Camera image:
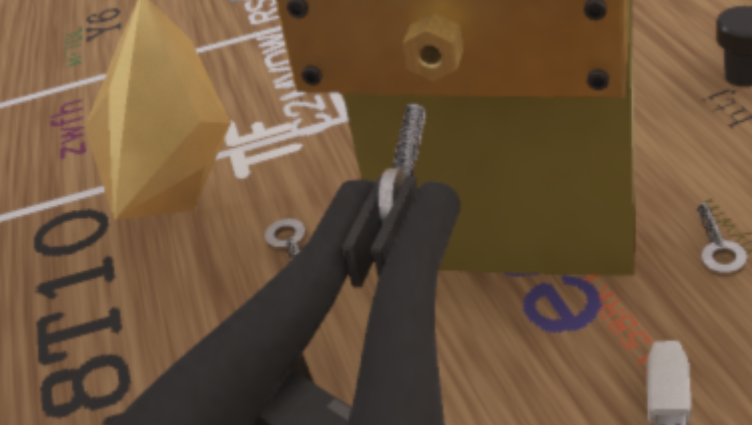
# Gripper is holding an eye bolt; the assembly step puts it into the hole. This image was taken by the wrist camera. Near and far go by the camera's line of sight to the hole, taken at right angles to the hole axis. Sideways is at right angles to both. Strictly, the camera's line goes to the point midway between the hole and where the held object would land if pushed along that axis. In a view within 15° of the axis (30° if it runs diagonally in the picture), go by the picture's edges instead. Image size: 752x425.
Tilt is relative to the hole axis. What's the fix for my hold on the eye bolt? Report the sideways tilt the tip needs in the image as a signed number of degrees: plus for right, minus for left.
5.6°
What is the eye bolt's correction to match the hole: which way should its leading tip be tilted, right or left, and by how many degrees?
Right, 5.6 degrees
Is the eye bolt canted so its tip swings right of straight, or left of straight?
Left
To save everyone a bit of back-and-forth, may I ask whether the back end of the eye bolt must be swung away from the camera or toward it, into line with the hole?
Toward
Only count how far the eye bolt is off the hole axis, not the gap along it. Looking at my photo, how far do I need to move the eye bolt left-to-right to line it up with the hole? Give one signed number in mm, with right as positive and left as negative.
-1.1 mm
